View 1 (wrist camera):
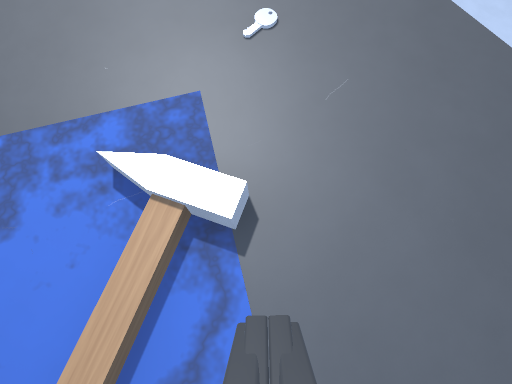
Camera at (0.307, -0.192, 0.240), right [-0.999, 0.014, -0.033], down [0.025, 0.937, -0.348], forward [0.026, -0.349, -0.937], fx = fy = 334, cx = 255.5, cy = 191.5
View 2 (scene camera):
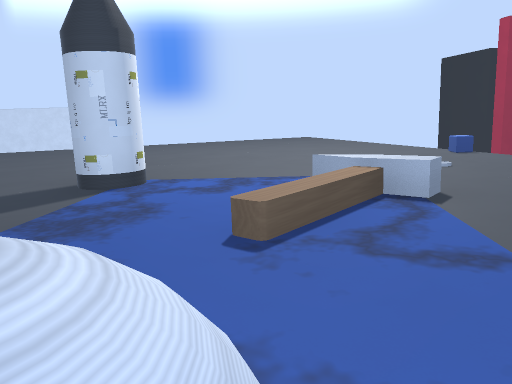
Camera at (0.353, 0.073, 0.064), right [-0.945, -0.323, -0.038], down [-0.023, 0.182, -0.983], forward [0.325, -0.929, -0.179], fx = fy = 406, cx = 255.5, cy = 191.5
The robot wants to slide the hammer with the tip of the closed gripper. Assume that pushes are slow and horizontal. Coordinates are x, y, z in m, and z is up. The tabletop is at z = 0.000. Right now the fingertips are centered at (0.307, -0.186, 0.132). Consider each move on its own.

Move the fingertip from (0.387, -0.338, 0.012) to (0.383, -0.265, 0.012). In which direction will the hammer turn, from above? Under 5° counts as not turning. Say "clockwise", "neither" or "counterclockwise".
counterclockwise

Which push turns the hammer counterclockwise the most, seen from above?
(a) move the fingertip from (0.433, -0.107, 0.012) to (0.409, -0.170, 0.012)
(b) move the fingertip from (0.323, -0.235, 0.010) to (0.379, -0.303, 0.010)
(b)

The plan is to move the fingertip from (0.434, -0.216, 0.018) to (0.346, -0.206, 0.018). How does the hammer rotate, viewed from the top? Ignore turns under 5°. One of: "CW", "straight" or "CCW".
CCW

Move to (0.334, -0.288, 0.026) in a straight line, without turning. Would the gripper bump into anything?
Yes

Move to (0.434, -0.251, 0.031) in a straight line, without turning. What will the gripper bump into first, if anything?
Nothing
